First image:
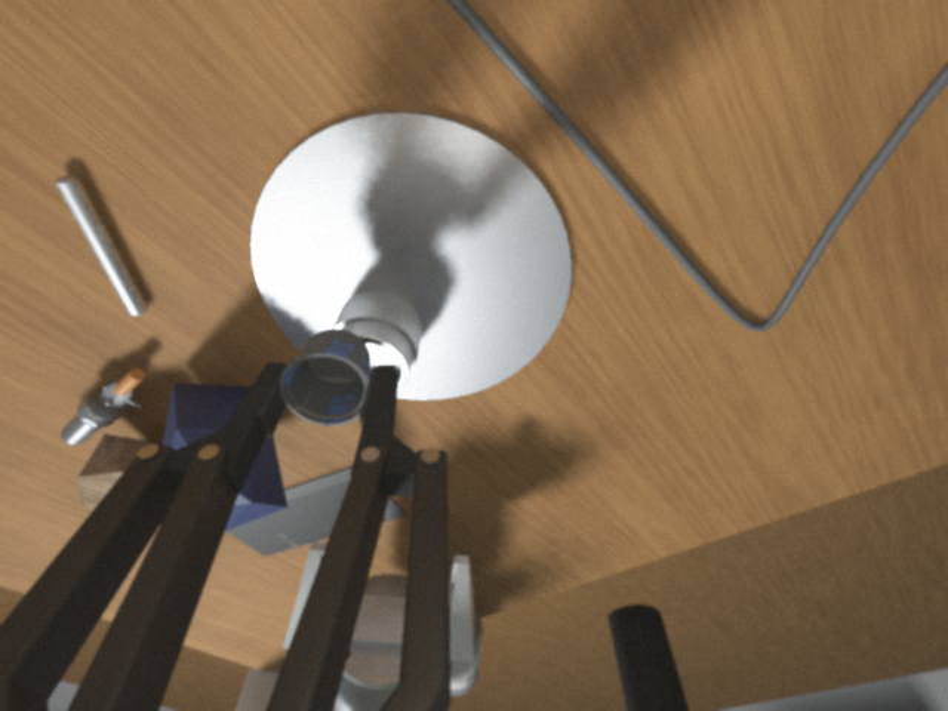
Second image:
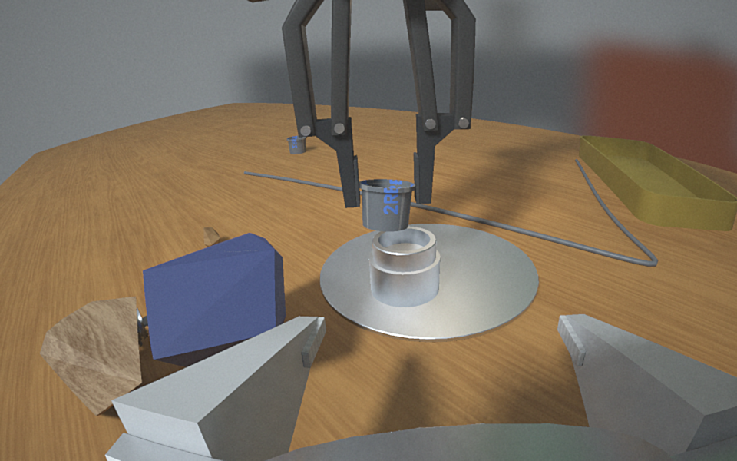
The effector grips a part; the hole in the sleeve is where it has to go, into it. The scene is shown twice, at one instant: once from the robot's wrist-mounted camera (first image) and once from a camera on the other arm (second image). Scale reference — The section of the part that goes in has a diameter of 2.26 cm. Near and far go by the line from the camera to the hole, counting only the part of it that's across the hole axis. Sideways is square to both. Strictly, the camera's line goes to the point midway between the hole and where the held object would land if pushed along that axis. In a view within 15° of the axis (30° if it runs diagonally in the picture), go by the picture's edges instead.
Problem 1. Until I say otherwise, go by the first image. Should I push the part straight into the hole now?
Not yet. Swing the part's rear end 9 degrees away from the viewer, pivoting on its leading end. Shift the part 11.3 mm to the right and 5.1 mm away from the viewer. Then guide it straight in.
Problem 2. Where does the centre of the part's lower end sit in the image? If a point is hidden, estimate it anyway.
(338, 357)
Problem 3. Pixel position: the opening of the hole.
(367, 370)
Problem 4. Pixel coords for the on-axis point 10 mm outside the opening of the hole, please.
(362, 388)
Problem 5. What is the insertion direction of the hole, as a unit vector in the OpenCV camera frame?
[0.01, -0.62, 0.78]
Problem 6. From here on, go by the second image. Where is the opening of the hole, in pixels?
(404, 238)
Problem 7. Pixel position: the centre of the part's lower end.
(385, 225)
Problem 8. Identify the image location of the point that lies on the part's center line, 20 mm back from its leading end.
(387, 185)
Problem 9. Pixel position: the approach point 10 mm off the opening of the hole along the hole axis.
(403, 219)
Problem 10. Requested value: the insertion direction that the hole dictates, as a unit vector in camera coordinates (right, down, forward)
[0.06, 0.91, 0.41]
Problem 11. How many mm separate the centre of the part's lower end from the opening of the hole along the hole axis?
3.8 mm
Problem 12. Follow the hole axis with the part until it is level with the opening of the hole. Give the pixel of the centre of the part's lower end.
(385, 232)
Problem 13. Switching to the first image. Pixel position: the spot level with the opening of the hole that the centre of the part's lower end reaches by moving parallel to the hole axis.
(340, 350)
